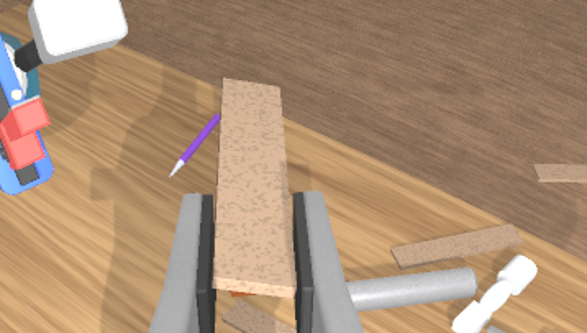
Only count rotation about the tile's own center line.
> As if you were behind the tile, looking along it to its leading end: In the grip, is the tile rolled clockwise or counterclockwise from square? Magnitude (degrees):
clockwise, 11 degrees
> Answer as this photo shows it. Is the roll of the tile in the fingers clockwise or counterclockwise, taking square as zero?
clockwise
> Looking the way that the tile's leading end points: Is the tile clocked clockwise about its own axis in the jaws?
yes
